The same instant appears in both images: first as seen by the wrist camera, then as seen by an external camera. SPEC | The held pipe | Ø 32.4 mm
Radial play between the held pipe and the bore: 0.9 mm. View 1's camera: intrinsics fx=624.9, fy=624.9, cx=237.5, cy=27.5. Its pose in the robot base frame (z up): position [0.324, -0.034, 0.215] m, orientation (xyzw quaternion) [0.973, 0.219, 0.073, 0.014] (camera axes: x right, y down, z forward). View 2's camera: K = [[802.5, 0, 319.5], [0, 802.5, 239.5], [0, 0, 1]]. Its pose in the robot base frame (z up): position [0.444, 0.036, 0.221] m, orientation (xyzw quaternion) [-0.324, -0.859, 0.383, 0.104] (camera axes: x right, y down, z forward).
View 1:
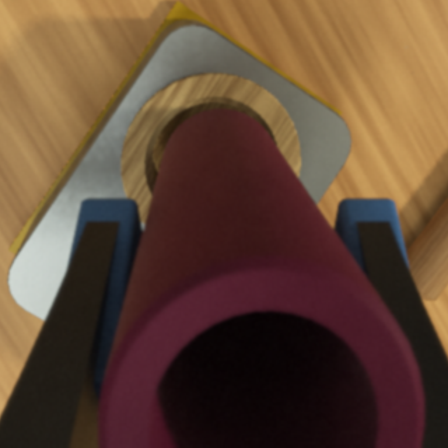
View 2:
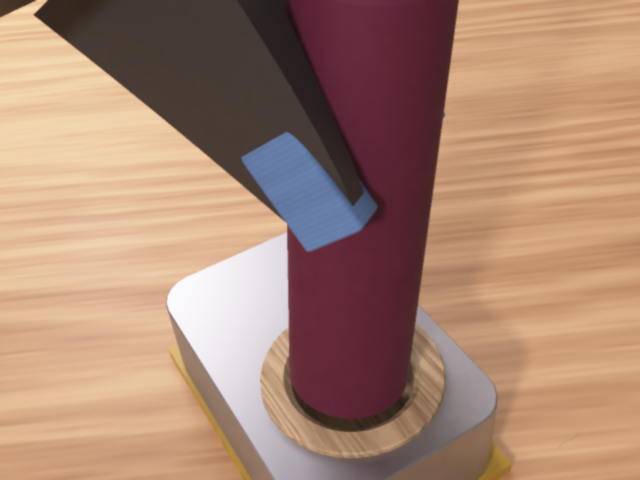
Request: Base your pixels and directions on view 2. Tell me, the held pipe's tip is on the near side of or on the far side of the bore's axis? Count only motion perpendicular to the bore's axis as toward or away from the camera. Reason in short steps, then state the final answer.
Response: View 2: tip at [348, 369], bore at [351, 372]
View 1: tip at [220, 166], bore at [212, 163]
Let g be the gap along the axis, d the offset away from view 2's camera, and s the offset to the right in view 2
s ≈ -0.8 mm
In view 2 it looks 0.8 mm out along the axis: 0.61 g + 0.8 d = 0.8
In view 1 it looks 1.7 mm across the axis (right is positive): -0.99 d - 0.13 s = 1.7
Solving: g = 3.4 mm, d = -1.6 mm
=> near side

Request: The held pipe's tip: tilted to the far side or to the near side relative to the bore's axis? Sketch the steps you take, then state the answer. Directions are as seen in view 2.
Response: Tip at [348, 369]
50 mm back along its center line: [356, 229]
If it were straight, that would be at [338, 235]
The difference has a component of 5.4 px to the far side
At about 2.95 px/mm, that's 5.4 / 2.95 = 1.8 mm
Its tail end leans asin(1.8 / 50) = 2° that way, so its tip points to the near side
=> near side

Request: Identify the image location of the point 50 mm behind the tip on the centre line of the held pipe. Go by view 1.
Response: [230, 222]

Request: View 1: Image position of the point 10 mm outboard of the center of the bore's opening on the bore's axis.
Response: [216, 173]

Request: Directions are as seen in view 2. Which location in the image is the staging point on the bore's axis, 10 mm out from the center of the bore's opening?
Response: [350, 349]

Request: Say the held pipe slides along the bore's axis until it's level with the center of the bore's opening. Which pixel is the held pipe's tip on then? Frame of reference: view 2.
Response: [349, 377]

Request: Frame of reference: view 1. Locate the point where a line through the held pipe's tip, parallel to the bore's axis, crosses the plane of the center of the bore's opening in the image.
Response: [219, 163]

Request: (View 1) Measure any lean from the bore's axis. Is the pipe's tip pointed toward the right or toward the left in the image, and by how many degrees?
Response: Toward the right, 3°

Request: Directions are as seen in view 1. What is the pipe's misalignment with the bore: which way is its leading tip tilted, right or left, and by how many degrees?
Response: Right, 3 degrees
